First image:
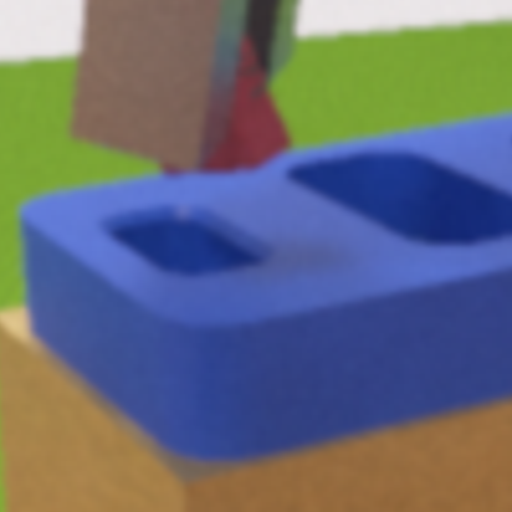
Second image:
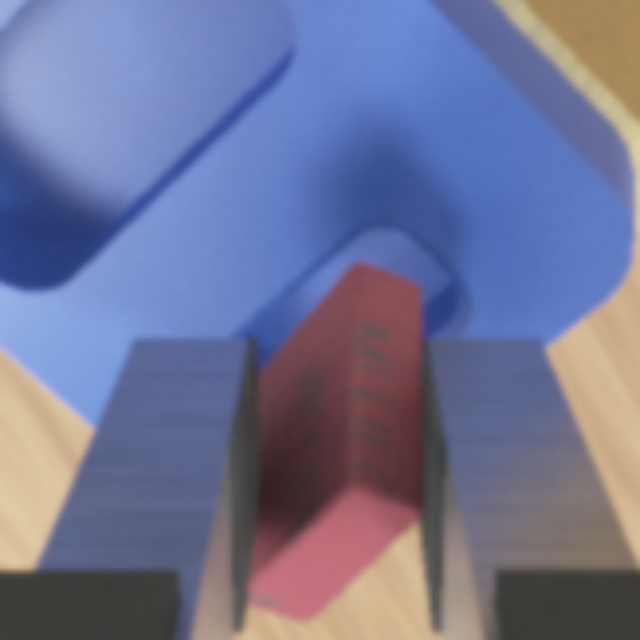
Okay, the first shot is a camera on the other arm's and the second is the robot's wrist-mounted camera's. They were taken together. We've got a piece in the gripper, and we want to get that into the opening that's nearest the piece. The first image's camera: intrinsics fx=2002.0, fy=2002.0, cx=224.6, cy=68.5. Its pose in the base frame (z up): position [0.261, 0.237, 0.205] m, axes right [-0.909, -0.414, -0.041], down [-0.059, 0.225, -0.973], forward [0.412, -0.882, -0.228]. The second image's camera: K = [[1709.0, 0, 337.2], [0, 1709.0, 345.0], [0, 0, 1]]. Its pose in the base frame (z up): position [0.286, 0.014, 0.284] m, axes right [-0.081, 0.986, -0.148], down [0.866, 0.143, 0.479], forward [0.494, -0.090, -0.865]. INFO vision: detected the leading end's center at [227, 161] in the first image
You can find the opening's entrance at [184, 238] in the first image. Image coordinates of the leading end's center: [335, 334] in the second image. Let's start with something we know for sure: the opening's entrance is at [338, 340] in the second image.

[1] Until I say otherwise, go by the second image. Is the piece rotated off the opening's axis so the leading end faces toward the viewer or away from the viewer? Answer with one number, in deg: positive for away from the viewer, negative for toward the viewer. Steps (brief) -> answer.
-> Leading end at [335, 334]
20 mm back along its center line: [330, 489]
If it were straight, that would be at [303, 434]
The difference has a component of 52.1 px away from the viewer
At about 8.71 px/mm, that's 52.1 / 8.71 = 6.0 mm
Its back end leans asin(6.0 / 20) = 17° that way, so its leading end points toward the viewer
=> -17
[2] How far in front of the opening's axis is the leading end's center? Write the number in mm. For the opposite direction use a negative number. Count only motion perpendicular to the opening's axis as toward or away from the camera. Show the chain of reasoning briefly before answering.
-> The second image: leading end at [335, 334], opening at [338, 340]
The first image: leading end at [227, 161], opening at [184, 238]
Let g be the gap along the axis, d the offset away from the second image's camera, and s the offset to the right in the second image
s ≈ -0.5 mm
In the second image it looks -0.5 mm out along the axis: 0.5 g + 0.87 d = -0.5
In the first image it looks 10.2 mm out along the axis: 0.95 g + 0.19 d - 0.25 s = 10.2
Solving: g = 12.1 mm, d = -7.5 mm
=> 7.5
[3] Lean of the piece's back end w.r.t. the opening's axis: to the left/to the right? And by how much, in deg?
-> right, 12°
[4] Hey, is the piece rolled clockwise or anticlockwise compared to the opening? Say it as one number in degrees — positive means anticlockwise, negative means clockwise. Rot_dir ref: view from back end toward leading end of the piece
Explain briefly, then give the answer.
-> Across its leading end, its midline runs from [304, 322] to [366, 346]
Matched to the opening, that would run from [309, 317] to [361, 350]
So it's rolled about 13° anticlockwise
=> 13
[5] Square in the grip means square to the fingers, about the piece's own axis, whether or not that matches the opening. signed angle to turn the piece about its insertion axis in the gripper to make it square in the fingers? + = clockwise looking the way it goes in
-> -30°
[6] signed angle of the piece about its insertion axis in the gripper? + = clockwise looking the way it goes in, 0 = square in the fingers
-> +30°
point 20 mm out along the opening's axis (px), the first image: [178, 100]
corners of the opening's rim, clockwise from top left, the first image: [98, 220], [187, 204], [277, 257], [181, 276]
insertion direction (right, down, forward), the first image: [0.04, 0.97, 0.23]
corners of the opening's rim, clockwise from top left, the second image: [208, 371], [383, 219], [475, 307], [297, 452]
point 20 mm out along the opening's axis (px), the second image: [309, 433]
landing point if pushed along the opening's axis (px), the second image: [351, 282]
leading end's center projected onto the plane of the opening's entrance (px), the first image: [231, 245]
